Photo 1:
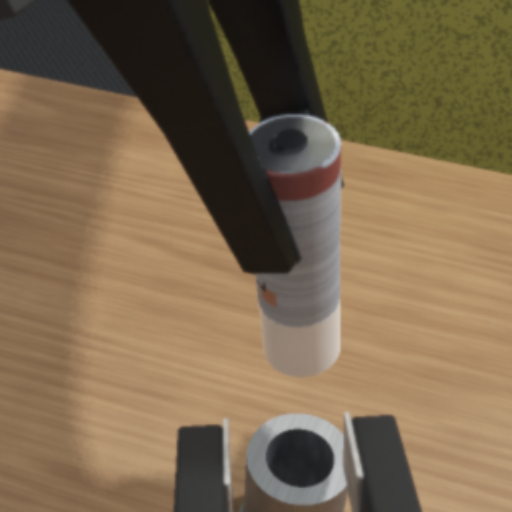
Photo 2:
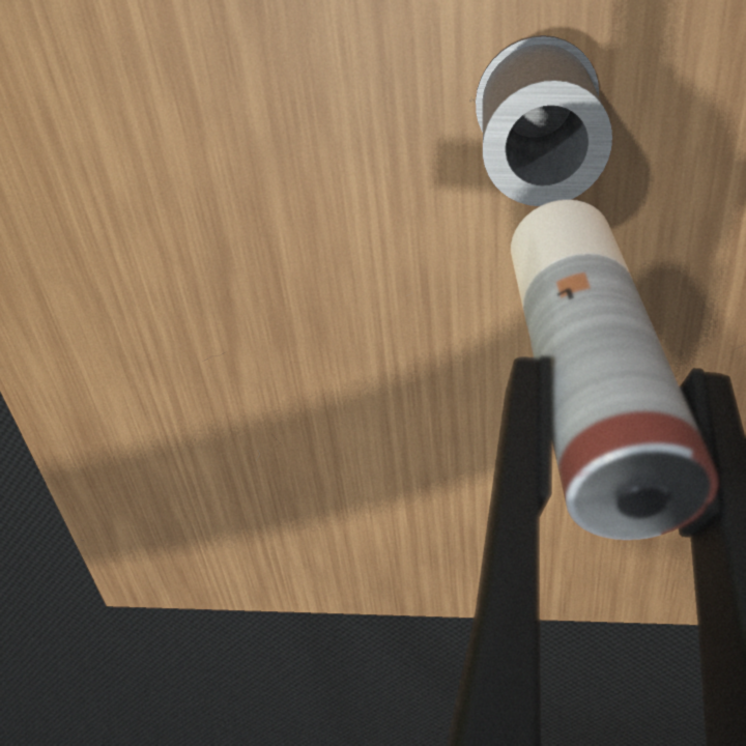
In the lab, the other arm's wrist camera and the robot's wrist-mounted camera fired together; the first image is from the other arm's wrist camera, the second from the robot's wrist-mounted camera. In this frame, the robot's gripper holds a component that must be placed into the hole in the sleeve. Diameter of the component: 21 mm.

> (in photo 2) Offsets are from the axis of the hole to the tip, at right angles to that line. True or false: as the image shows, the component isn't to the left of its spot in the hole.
False

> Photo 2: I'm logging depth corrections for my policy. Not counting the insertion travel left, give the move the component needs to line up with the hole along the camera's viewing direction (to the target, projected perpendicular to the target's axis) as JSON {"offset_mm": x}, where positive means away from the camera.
{"offset_mm": -3.6}

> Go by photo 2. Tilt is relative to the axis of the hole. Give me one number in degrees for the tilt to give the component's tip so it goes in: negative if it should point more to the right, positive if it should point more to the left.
-3°

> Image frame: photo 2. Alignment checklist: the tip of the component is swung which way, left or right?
left

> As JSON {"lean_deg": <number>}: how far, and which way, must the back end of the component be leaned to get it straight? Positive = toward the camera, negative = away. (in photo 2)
{"lean_deg": 6}
